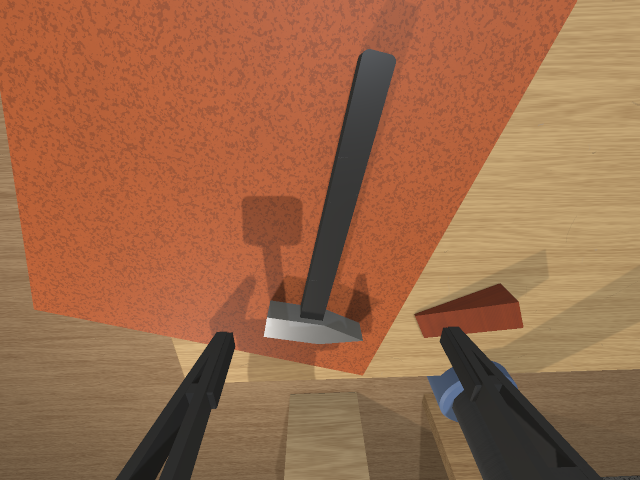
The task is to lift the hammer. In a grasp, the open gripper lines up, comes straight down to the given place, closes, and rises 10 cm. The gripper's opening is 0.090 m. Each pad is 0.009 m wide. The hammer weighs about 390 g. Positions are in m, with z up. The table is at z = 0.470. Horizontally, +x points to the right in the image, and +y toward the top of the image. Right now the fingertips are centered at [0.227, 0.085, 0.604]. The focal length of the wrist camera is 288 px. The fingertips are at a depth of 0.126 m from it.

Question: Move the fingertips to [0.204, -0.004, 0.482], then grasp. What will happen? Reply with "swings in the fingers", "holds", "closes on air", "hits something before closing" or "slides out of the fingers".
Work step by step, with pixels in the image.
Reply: Open fingertips: [253, 310] and [347, 308]
Their height above the table: 0.012 m
Way in: clear.
The fingers overlap it by 0.012 m from their tips.
Width at the pads: 0.054 m
Once gripped, the pads press on it about 10° from head-on.
Weight: about 390 g
Center of mass: [309, 311], 0.018 m horizontally from the middle of where it's gripped
The pads can hold that.
Answer: holds

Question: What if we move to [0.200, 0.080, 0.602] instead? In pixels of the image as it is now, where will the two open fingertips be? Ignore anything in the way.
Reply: [175, 345] and [377, 340]

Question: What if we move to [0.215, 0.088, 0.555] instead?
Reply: [231, 271] and [387, 268]
